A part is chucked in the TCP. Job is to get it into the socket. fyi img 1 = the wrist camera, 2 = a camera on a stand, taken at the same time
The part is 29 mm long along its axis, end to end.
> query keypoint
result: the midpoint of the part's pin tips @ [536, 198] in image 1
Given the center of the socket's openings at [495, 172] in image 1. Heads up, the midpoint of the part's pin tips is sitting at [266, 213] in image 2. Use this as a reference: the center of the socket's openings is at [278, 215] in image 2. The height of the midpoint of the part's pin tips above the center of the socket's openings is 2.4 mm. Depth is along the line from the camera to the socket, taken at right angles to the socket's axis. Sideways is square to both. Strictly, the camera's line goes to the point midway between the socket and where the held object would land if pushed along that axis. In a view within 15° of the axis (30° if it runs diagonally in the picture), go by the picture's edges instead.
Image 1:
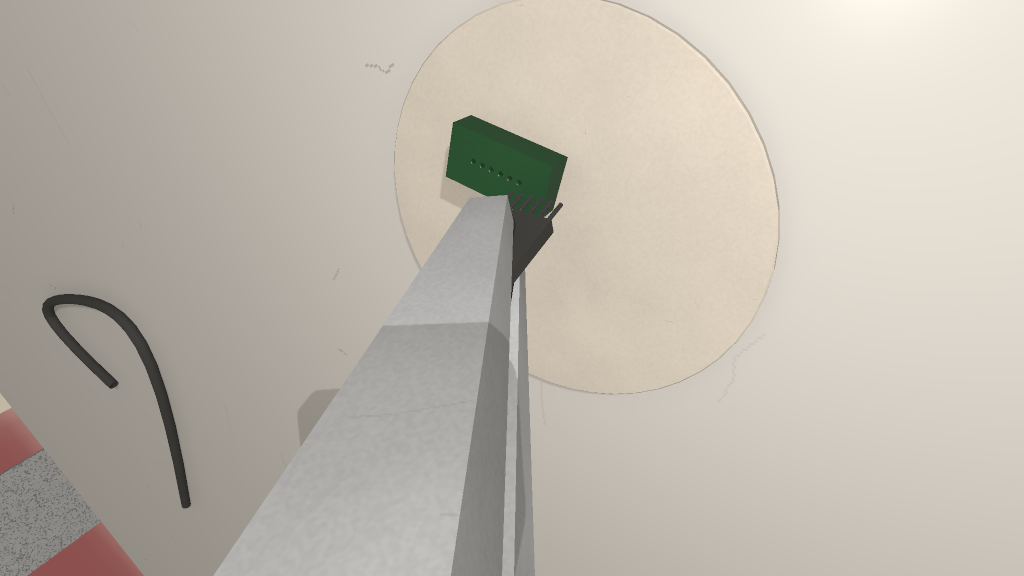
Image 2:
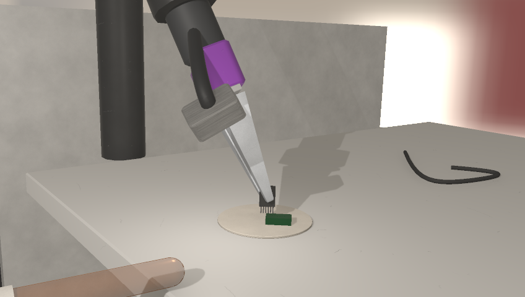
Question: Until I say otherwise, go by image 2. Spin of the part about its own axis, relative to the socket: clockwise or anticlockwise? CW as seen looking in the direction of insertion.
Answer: anticlockwise
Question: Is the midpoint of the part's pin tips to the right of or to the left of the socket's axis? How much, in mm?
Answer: left, 12.3 mm
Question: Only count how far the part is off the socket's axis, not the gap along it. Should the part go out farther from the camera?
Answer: No
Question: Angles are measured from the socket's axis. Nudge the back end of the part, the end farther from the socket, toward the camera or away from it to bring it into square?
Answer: Toward the camera
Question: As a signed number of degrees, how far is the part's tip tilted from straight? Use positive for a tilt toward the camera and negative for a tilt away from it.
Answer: +17.9°
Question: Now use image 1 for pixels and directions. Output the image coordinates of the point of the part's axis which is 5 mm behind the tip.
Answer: [524, 212]
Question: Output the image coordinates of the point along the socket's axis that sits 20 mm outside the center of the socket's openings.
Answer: [444, 201]
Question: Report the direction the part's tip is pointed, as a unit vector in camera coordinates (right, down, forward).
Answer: [0.53, -0.68, 0.51]
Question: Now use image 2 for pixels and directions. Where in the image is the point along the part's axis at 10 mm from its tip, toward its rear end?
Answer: [267, 203]
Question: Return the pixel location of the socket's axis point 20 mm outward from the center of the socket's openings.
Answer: [279, 197]
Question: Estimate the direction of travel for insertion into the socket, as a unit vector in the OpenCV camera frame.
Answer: [-0.03, 0.98, 0.21]
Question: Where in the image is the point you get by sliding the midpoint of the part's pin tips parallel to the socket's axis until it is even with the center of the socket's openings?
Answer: [266, 215]
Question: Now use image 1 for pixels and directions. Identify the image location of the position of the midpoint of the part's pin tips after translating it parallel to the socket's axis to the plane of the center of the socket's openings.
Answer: [541, 194]
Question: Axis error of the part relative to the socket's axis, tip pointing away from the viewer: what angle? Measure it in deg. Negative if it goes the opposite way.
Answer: -13.6
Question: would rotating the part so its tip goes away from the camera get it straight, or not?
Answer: yes
